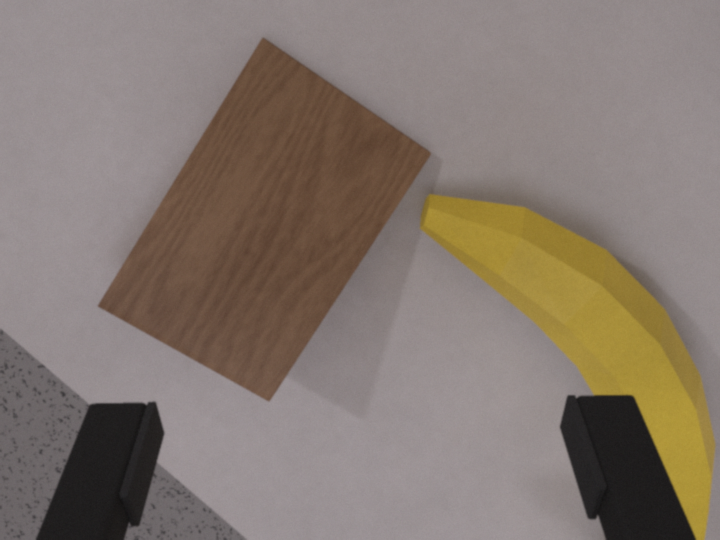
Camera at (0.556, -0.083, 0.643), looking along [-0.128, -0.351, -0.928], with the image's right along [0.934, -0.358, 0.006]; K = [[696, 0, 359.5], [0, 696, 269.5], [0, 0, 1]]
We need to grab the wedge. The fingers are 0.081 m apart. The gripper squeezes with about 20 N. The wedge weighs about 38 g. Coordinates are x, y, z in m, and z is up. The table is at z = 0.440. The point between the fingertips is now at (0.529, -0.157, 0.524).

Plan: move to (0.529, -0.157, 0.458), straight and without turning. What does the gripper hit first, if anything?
The banana

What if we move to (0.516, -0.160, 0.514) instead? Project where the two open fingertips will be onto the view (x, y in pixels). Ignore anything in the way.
(126, 420) and (497, 414)

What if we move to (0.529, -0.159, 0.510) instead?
(181, 387) and (547, 381)

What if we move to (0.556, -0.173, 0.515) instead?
(317, 411) and (690, 405)

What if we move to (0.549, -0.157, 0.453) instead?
(285, 257) and (562, 252)

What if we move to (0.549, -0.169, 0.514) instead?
(278, 405) and (650, 400)
